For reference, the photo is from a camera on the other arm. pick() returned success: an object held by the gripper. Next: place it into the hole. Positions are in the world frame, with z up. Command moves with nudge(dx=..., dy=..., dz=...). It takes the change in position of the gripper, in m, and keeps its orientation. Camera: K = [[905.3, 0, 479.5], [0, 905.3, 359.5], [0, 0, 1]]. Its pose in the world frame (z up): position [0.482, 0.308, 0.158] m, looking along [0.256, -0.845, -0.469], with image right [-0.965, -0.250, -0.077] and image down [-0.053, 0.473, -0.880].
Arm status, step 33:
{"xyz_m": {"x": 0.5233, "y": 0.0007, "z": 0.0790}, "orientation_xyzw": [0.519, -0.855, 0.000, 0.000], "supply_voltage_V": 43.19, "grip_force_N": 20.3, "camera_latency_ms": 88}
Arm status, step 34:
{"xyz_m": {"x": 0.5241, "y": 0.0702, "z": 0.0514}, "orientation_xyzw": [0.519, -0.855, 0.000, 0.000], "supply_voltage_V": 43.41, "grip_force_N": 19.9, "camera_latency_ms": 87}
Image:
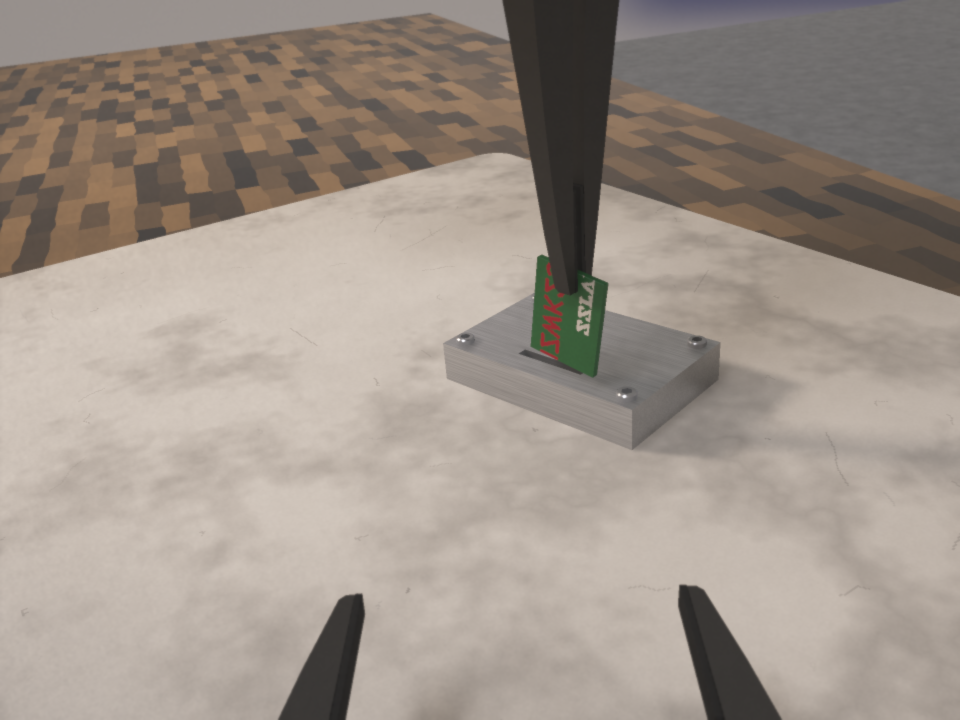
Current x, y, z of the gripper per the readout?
{"x": 0.5241, "y": 0.0702, "z": 0.0514}

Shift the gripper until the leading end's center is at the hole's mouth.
nudge(dx=0.0058, dy=-0.0117, dz=-0.0069)

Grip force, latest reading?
19.9 N

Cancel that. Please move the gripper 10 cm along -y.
nudge(dx=0.0000, dy=-0.1000, dz=0.0000)

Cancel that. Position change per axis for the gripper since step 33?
{"x": 0.0008, "y": 0.0695, "z": -0.0276}
